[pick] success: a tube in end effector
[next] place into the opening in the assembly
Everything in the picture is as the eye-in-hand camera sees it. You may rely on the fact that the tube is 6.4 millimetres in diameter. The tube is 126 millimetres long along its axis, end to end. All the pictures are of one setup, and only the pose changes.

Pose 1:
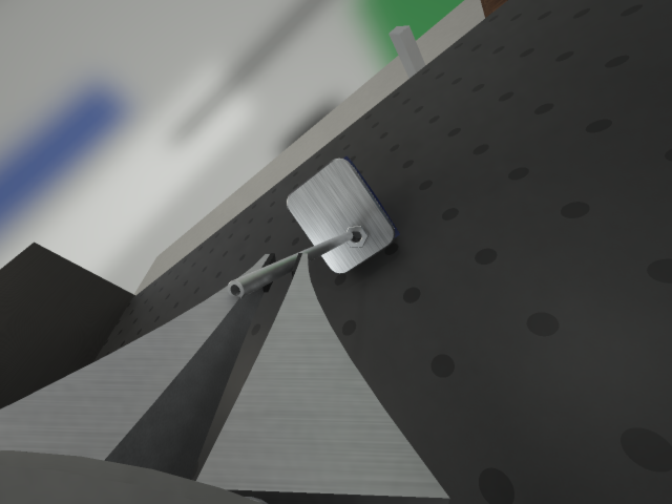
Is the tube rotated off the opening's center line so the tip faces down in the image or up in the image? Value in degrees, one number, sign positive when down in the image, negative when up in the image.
-1
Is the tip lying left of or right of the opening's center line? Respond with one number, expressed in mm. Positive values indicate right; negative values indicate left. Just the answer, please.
-4
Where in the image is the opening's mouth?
(355, 237)

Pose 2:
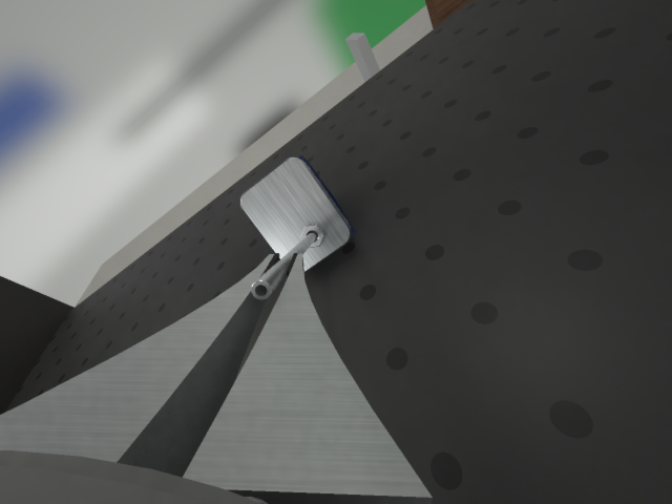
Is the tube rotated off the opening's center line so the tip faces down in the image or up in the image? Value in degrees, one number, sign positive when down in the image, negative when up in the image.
0
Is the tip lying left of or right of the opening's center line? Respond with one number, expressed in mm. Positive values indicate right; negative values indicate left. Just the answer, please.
0
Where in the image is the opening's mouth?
(312, 236)

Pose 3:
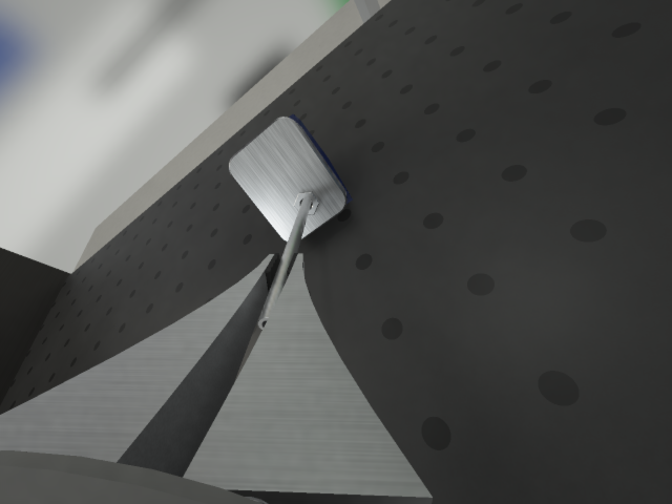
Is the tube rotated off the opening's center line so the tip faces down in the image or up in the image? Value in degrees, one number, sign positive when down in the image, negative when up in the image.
-10
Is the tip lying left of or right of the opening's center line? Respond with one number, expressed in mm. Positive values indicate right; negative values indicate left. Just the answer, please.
1
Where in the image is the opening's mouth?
(306, 204)

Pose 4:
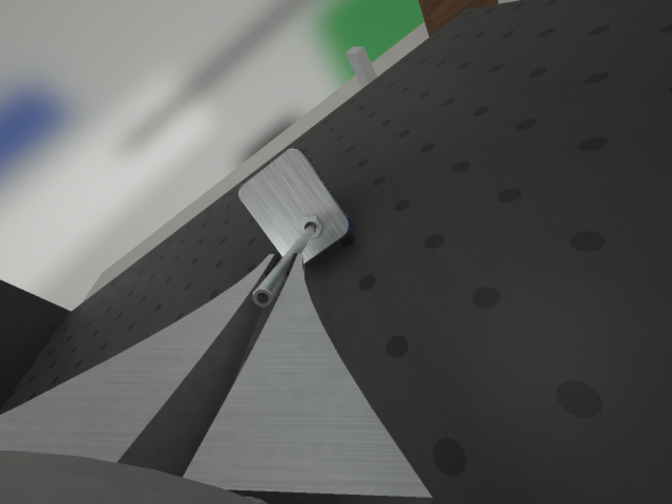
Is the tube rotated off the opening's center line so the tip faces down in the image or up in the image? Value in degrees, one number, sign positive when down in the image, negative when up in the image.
-6
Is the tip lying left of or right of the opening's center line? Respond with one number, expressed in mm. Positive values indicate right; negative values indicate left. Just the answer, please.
0
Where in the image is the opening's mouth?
(310, 227)

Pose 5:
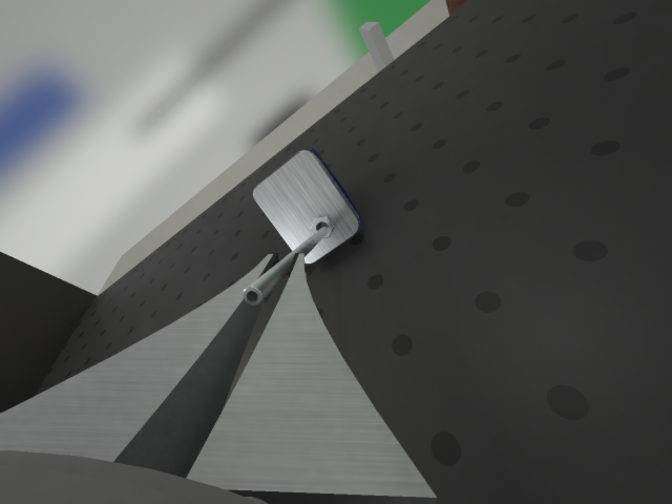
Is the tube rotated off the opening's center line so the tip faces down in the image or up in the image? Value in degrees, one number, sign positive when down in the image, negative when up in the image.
-2
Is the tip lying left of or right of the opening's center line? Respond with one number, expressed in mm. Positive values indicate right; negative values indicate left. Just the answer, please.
3
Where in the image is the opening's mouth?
(322, 227)

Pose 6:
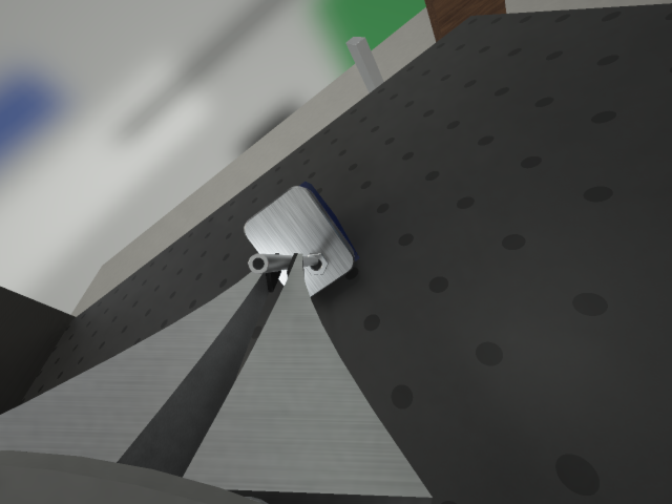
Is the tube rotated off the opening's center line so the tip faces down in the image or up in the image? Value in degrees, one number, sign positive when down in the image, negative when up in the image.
12
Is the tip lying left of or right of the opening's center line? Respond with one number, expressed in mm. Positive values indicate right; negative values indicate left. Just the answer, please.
-1
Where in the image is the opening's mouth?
(316, 264)
